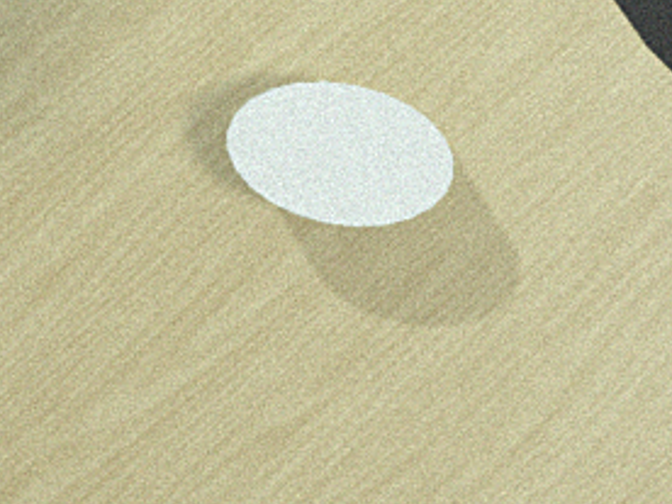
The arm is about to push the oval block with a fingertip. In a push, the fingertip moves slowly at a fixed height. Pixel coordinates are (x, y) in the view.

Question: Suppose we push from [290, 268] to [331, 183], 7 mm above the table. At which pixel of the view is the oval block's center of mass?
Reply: [344, 152]

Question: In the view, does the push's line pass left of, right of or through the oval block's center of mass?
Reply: Through it

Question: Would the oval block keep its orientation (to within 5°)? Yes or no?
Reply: Yes
